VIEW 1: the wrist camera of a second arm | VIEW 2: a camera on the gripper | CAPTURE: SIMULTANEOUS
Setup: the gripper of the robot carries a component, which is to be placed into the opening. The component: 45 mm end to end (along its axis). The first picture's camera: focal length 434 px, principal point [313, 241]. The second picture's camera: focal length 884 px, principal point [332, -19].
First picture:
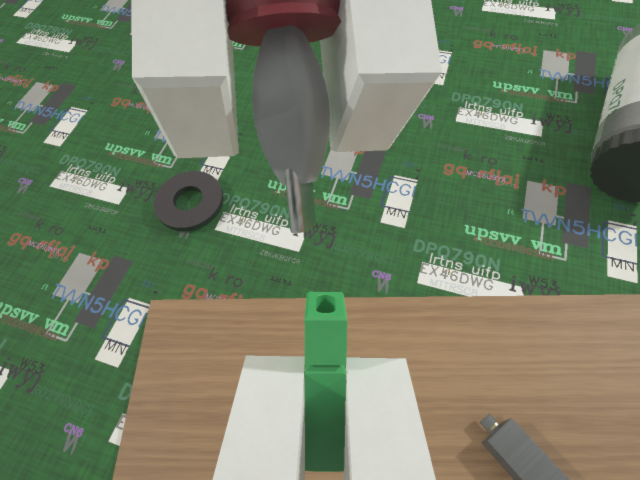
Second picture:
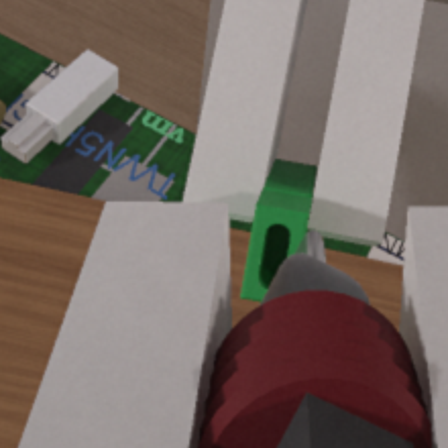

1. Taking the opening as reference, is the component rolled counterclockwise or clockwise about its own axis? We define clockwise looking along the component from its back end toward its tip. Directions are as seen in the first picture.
clockwise
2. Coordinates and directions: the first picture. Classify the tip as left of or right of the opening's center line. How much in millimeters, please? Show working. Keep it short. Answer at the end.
Tip at [303, 228], opening at [325, 303]
Gap along the axis ≈ 11.1 mm
Pushed straight in, it lands at [304, 314]
Its miss has a component of 21.1 px left
Scale that way ≈ 7.59 px/mm
Offset = 21.1 / 7.59 = 2.8 mm
=> left, 2.8 mm
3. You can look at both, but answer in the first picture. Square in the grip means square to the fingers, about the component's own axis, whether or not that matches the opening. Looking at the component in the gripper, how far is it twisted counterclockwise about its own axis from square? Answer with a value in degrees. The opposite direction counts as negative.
-27
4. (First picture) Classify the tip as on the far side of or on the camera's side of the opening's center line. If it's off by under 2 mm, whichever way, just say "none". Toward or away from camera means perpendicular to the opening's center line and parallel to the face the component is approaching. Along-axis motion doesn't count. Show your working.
The first picture: tip at [303, 228], opening at [325, 303]
The second picture: tip at [301, 260], opening at [274, 257]
Let g be the gap along the axis, d the offset away from the first picture's camera, and s the offset to the right in the first picture
s ≈ -2.8 mm
In the first picture it looks 8.9 mm out along the axis: 0.93 g + 0.37 d + 0.01 s = 8.9
In the second picture it looks -0.4 mm out along the axis: 0.31 g + 0.94 d + 0.11 s = -0.4
Solving: g = 11.1 mm, d = -3.8 mm
=> camera's side
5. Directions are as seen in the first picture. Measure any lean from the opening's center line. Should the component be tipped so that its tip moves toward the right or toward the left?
Its tip should move toward the left.
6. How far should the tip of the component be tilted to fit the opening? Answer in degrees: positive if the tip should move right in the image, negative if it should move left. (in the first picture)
-5°
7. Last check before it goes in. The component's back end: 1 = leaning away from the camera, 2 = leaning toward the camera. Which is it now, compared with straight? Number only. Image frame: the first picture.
1
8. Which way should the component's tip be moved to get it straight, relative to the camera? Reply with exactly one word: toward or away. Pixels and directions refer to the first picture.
away
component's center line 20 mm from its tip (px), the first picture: [287, 53]
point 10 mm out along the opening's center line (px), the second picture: [264, 293]
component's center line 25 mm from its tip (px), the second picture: [313, 419]
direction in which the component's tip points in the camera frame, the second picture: [-0.06, -0.06, 1.00]
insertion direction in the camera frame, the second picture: [0.02, 0.00, 1.00]
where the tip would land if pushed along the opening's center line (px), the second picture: [308, 224]
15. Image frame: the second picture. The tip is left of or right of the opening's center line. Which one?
right
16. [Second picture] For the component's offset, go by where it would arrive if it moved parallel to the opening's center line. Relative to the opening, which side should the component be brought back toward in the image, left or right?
Left
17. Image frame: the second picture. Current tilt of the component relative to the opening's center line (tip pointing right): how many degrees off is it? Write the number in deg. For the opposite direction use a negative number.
-5
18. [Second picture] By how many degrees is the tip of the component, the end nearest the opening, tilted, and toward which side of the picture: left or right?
5° to the left
